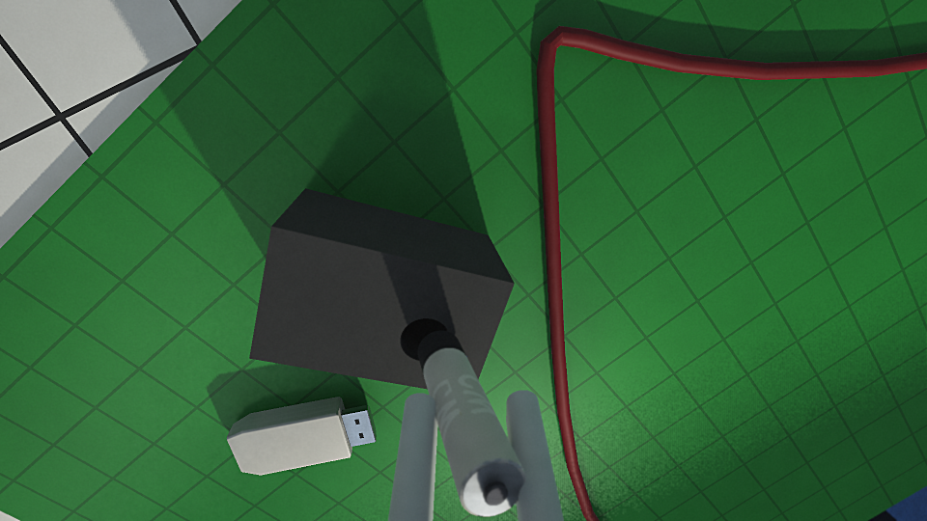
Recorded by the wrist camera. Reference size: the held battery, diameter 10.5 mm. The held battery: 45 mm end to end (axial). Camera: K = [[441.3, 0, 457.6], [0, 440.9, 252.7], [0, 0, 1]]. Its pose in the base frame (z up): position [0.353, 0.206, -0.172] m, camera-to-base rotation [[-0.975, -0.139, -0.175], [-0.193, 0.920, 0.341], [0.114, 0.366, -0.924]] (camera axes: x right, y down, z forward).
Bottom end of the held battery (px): x=438, y=349
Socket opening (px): x=425, y=340
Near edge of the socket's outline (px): x=422, y=318
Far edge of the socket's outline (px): x=427, y=360
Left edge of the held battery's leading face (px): x=418, y=353
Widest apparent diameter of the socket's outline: 50 px
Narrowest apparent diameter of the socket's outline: 42 px
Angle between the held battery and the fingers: 17°
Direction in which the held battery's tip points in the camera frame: [-0.23, -0.27, 0.94]
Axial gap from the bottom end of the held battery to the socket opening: 1.8 mm
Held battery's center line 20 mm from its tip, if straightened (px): x=446, y=406
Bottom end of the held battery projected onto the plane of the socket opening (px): x=438, y=345

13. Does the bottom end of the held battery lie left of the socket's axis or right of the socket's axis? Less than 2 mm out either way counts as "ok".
Right

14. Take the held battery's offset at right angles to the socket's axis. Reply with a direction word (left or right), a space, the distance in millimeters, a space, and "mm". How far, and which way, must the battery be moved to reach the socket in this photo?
left 3.1 mm

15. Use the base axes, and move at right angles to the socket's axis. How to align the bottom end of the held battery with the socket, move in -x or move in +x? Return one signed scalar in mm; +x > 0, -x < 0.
+3.5

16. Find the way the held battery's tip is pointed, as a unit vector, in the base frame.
[0.09, 0.11, -0.99]

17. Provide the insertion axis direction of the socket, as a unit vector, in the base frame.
[0.00, 0.00, -1.00]

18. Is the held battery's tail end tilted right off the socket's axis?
Yes

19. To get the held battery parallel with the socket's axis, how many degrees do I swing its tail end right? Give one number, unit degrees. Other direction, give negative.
-7

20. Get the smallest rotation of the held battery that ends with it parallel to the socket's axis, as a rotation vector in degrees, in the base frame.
[-7, 5, 0]

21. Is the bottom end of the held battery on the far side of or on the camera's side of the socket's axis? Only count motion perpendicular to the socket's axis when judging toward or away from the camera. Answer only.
Far side

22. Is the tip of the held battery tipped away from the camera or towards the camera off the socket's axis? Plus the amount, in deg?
5° away
